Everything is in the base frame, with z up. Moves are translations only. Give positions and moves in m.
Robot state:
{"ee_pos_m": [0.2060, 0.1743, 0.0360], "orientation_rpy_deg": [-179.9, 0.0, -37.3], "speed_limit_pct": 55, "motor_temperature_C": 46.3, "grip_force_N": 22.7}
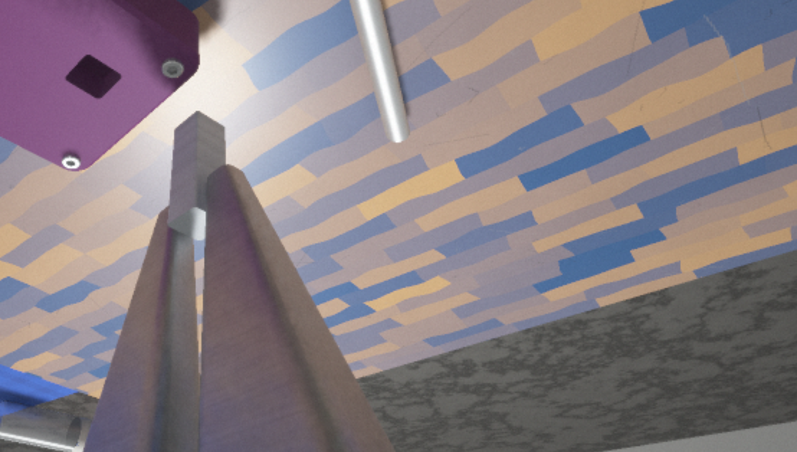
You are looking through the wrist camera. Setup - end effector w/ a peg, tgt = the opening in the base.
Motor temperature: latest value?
46.3 C
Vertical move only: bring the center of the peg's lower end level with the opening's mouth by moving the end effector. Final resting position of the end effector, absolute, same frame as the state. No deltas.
[0.2060, 0.1743, 0.0320]
